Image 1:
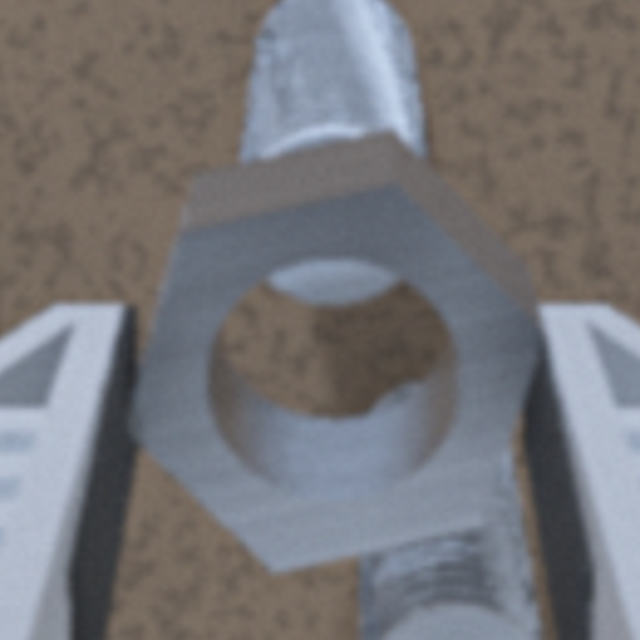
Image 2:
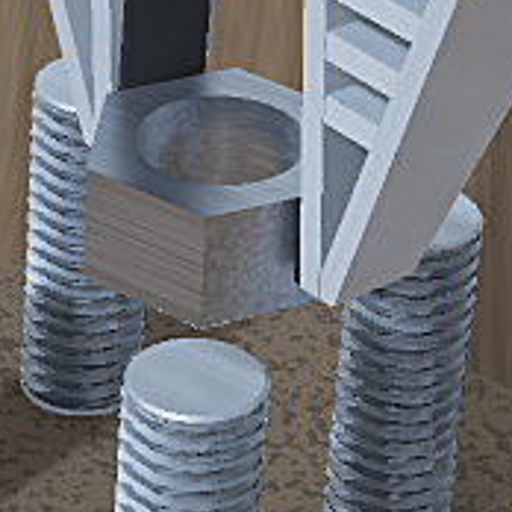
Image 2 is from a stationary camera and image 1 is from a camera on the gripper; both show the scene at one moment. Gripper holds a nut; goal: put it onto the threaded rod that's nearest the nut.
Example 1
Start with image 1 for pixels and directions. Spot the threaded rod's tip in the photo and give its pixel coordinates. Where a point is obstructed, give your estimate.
(333, 218)

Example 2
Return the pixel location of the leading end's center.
(334, 309)

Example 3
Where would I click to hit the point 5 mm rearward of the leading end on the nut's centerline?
(334, 350)

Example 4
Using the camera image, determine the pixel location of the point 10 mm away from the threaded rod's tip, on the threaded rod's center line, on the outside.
(334, 296)

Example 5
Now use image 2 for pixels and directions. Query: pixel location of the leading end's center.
(216, 251)

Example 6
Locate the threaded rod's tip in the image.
(196, 376)

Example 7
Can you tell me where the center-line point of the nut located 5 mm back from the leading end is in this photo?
(219, 185)

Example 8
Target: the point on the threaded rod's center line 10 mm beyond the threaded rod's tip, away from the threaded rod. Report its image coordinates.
(206, 247)

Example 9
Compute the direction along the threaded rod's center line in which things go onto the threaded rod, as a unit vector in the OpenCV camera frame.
[-0.11, 0.91, 0.41]

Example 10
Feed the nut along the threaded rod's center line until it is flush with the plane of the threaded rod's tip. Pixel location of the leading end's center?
(207, 371)

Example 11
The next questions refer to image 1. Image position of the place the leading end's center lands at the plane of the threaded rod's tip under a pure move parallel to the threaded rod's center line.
(334, 235)

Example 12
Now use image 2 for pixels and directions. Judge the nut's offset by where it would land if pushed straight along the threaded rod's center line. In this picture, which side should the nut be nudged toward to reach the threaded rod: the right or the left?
It should be nudged toward the left.

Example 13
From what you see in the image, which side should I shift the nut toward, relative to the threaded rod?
The left

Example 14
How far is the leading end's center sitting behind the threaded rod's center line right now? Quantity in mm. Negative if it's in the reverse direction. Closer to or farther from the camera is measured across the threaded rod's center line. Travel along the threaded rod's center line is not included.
+1

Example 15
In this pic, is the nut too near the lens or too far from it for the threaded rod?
Too far

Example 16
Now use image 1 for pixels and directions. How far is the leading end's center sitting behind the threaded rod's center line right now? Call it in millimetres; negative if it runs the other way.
+1

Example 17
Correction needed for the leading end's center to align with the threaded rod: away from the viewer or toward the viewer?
Toward
